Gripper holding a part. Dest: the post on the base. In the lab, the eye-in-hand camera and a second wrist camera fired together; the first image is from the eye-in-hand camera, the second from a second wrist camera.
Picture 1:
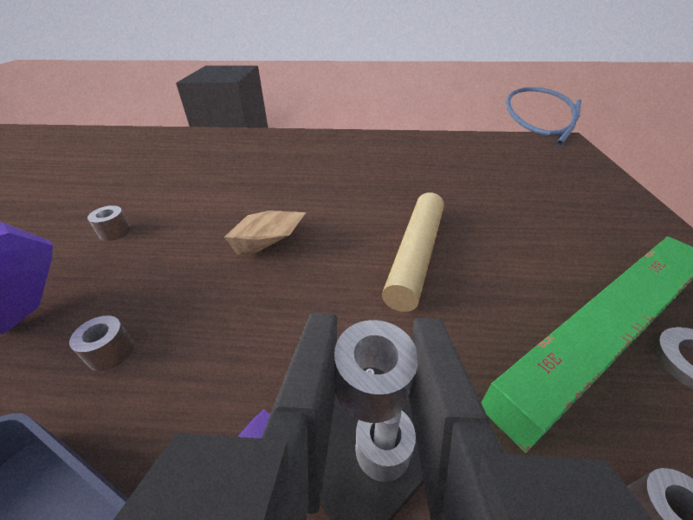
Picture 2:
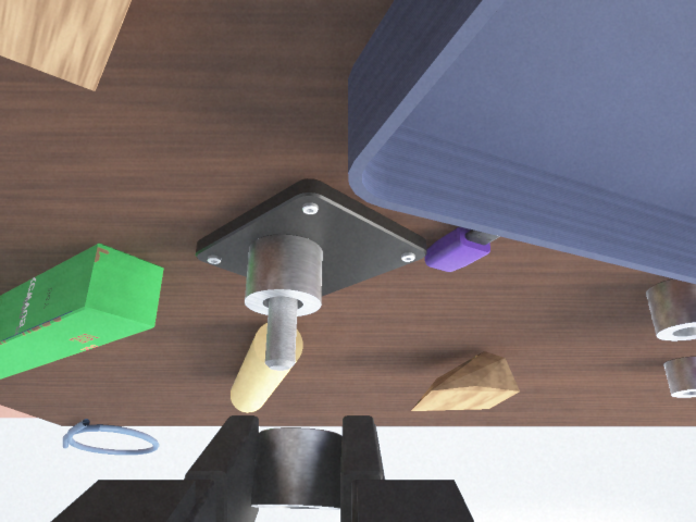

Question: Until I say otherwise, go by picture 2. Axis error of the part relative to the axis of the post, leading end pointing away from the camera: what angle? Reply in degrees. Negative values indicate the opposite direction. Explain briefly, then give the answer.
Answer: If it were straight, the part would be seen about 82° from end-on
It's seen about 81° from end-on
Its rear end leans 82 - 81 = 1° nearer to the camera, so its leading end points further from the camera
Final answer: 1

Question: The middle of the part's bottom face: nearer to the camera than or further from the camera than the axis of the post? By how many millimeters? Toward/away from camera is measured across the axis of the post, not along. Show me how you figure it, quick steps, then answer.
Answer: Picture 2: leading end at (300, 435), post at (279, 368)
Picture 1: leading end at (371, 385), post at (389, 409)
Let g be the gap along the axis, d the offset away from picture 2's camera, and s the offset to the right in picture 2
s ≈ 6.4 mm
In picture 2 it looks 16.7 mm out along the axis: 0.97 g + 0.25 d - 0.01 s = 16.7
In picture 1 it looks 5.4 mm out along the axis: 0.43 g + 0.9 d - 0.07 s = 5.4
Solving: g = 17.8 mm, d = -2.0 mm
Final answer: 2.0 mm nearer

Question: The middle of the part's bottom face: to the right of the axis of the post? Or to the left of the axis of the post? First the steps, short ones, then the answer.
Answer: Leading end at (300, 435), post at (279, 368)
Gap along the axis ≈ 17.8 mm
Pushed straight on, it lands at (303, 366)
Its miss has a component of 23.5 px to the right
Scale that way ≈ 3.7 px/mm
Offset = 23.5 / 3.7 = 6.4 mm
Final answer: right
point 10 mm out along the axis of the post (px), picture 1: (391, 394)
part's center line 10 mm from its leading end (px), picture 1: (374, 367)
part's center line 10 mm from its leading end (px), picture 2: (298, 476)
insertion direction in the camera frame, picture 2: [0.00, -0.90, 0.43]
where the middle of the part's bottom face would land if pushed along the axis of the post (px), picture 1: (369, 412)
